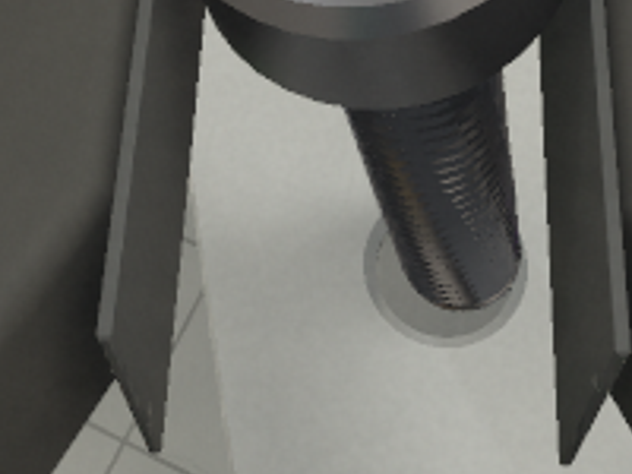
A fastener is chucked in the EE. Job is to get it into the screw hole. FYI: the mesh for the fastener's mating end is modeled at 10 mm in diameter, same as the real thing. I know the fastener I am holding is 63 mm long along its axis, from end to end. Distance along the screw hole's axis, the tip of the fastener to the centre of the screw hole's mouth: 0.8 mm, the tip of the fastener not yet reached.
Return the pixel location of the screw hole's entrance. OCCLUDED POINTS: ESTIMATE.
[445, 264]

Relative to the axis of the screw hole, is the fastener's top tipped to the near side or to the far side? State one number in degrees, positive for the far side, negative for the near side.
-1.8

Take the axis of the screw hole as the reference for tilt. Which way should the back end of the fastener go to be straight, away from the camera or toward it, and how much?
Away from the camera, 1.8 degrees.

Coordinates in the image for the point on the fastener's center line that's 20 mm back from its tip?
[441, 168]

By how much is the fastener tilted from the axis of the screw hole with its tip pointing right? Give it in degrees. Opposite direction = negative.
7.5

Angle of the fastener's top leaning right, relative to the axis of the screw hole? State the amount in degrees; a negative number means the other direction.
-7.5

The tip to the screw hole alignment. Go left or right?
left

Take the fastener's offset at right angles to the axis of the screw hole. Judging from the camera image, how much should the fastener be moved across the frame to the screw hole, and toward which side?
1 mm toward the left

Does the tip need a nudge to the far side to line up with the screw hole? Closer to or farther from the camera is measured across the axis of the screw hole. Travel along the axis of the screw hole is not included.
no

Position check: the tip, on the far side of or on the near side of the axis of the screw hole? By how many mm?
1 mm to the far side

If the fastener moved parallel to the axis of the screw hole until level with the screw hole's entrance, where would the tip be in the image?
[460, 256]

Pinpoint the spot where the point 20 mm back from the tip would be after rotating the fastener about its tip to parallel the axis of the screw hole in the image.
[480, 167]

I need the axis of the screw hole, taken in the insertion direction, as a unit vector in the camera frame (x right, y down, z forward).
[0.00, 0.49, 0.87]

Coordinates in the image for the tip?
[461, 253]

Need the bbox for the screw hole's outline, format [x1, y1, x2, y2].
[376, 198, 514, 334]

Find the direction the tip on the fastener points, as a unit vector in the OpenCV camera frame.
[0.13, 0.49, 0.86]

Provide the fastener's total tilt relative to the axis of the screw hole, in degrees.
7.8
